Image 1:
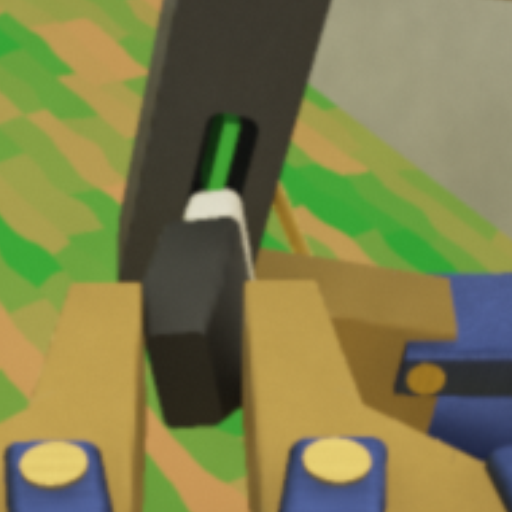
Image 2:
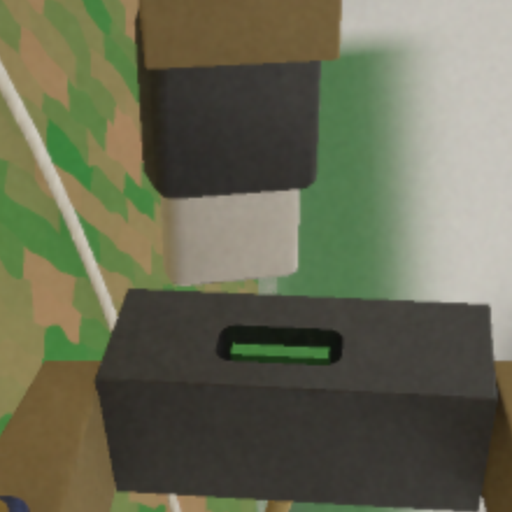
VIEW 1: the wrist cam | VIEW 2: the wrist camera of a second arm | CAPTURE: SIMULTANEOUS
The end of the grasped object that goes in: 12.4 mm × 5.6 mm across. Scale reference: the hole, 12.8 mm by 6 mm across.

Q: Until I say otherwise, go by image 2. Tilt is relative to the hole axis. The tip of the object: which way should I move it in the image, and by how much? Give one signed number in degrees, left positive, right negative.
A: -2.9°

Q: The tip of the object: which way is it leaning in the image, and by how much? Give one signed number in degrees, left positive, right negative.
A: 2.9°

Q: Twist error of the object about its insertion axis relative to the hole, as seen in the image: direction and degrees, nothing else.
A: counterclockwise 23.4°

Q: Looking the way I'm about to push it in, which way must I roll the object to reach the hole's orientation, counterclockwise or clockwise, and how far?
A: Clockwise, 23.4°.

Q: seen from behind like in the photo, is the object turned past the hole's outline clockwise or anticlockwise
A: anticlockwise

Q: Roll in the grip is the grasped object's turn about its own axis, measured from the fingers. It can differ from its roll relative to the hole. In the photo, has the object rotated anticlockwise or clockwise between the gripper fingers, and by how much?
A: It has rotated 10.1° anticlockwise between the fingers.

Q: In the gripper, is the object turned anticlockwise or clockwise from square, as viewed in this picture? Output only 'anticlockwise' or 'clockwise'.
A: anticlockwise

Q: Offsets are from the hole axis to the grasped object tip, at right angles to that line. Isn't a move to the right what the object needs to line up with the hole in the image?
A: Yes

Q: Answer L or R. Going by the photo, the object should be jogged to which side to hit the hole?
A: R

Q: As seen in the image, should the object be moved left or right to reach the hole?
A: Right

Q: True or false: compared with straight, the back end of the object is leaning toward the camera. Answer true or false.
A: false

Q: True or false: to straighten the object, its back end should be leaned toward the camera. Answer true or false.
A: true

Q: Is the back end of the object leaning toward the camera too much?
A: No
